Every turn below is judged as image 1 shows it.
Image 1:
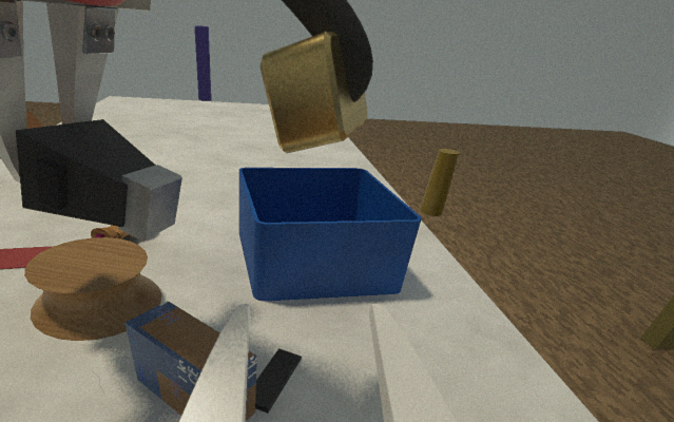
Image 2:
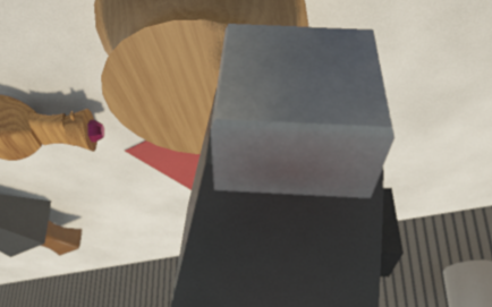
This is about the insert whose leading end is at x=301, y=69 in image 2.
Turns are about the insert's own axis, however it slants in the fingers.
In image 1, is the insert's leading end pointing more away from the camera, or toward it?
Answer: toward
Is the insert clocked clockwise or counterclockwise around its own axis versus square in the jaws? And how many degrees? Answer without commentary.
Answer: clockwise, 4°
